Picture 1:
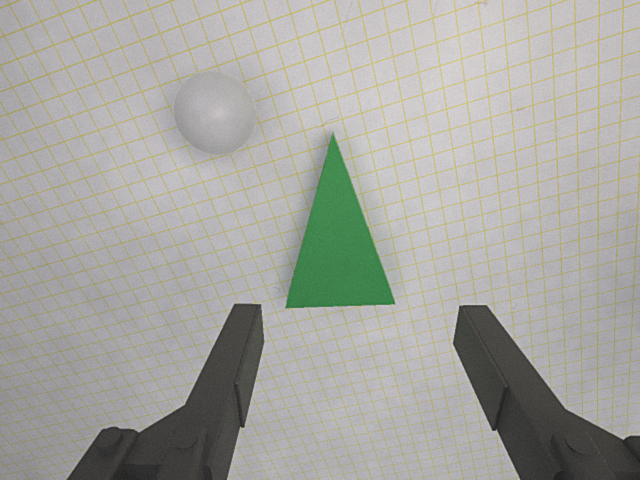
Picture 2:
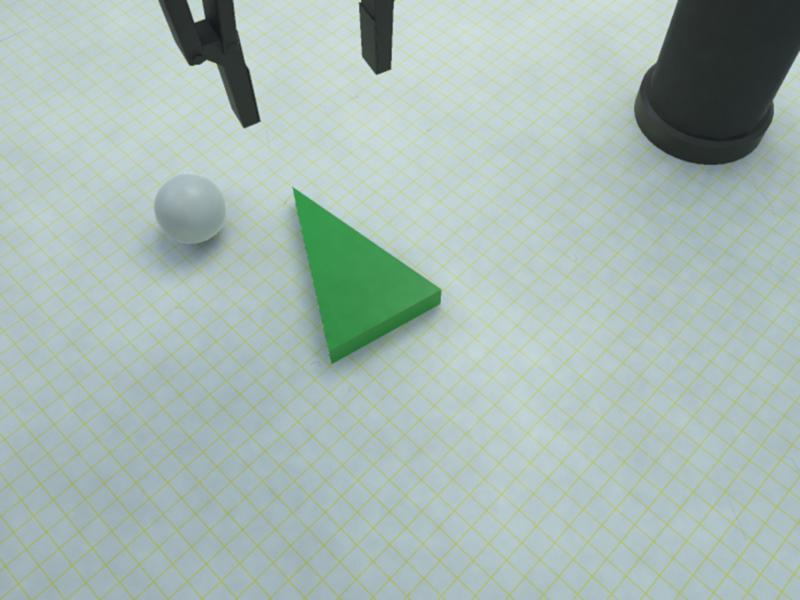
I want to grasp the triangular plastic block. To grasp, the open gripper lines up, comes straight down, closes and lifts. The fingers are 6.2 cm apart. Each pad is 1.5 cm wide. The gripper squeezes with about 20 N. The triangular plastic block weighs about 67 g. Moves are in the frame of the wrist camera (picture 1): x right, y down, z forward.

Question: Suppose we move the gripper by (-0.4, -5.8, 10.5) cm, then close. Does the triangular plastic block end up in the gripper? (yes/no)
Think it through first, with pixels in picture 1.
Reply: Open fingertips: (282, 189) and (385, 188)
Their height above the table: 1.3 cm
Way in: clear.
The fingers overlap it by 0.4 cm from their tips.
Width at the pads: 2.5 cm
Once gripped, the pads press on it about 20° from head-on.
Weight: about 67 g
Center of mass: (337, 250), 4.4 cm horizontally from the middle of where it's gripped
The pads can hold that.
Answer: yes

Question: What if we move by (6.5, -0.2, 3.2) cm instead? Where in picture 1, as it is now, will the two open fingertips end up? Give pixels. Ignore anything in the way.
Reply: (434, 302) and (587, 303)

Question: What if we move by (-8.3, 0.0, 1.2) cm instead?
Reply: (37, 315) and (209, 316)

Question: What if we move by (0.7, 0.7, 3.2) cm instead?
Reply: (292, 324) and (444, 325)

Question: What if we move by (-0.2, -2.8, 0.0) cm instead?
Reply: (258, 238) and (450, 238)

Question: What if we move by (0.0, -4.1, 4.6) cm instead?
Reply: (278, 209) and (418, 209)

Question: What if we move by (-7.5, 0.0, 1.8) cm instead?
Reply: (69, 312) and (235, 313)

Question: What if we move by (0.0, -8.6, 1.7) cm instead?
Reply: (270, 79) and (438, 78)
